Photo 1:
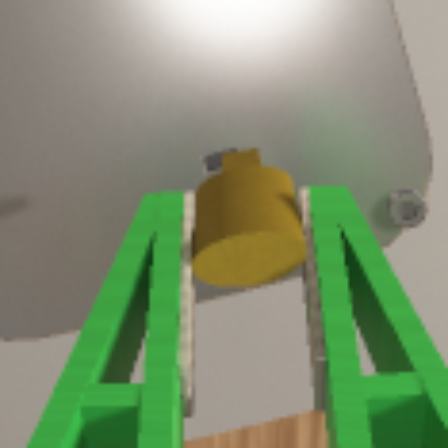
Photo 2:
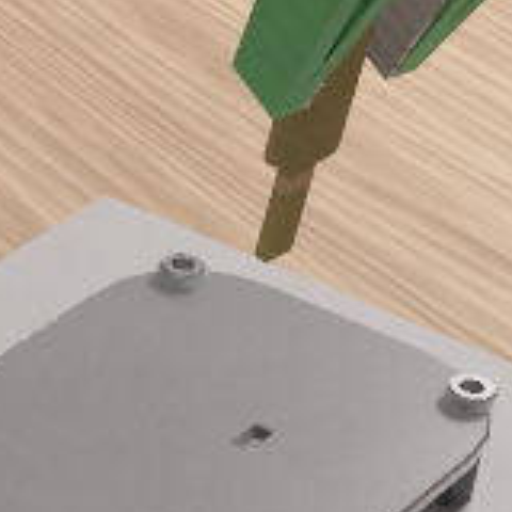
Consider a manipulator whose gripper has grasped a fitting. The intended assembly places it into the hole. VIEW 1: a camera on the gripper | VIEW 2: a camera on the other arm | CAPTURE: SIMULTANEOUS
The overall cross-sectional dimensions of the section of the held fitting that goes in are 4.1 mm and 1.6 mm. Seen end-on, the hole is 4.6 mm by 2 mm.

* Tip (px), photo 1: [241, 156]
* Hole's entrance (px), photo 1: [221, 160]
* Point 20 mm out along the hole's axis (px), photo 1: [216, 192]
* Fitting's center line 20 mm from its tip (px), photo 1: [245, 213]
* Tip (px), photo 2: [272, 253]
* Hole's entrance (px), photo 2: [252, 437]
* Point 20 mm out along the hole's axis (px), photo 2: [280, 269]
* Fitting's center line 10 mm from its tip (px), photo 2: [296, 168]
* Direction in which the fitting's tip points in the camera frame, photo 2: [-0.10, 0.72, 0.68]
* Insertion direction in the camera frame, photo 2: [-0.01, 0.78, 0.63]
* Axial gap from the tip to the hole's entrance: 19 mm
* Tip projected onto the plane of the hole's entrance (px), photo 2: [247, 410]
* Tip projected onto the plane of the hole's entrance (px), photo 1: [242, 130]
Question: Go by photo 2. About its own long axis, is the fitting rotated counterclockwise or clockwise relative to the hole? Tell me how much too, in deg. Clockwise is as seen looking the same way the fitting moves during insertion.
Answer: Hard to tell from this view: probably between 28° clockwise and 1° counterclockwise. A closer look or another angle would help.
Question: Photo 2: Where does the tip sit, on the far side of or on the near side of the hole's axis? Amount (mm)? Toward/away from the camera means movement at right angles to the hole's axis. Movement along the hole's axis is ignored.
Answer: Far side, 5 mm
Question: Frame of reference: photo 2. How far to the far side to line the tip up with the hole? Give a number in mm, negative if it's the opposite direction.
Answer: -5
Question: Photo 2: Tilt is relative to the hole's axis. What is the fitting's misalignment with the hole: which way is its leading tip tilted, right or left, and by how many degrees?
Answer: Left, 6 degrees
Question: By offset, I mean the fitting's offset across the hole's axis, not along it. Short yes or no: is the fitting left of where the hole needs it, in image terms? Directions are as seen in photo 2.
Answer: Yes
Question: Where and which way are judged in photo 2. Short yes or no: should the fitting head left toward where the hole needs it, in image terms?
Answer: No
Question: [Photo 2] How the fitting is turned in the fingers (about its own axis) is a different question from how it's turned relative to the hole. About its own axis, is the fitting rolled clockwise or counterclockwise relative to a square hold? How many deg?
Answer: Unclear from this view: probably between 9° clockwise and 20° counterclockwise. A closer look or another angle would help.
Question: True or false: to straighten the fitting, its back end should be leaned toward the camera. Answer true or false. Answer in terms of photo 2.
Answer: false
